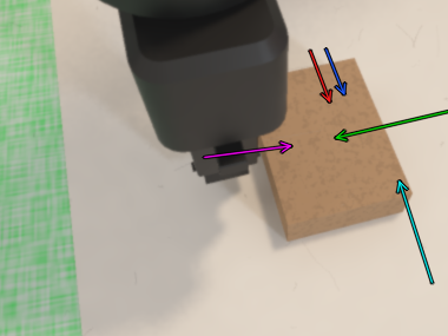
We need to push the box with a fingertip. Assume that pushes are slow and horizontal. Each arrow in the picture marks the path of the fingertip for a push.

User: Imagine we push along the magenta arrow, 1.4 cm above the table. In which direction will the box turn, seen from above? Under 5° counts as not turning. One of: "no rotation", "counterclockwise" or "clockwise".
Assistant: no rotation
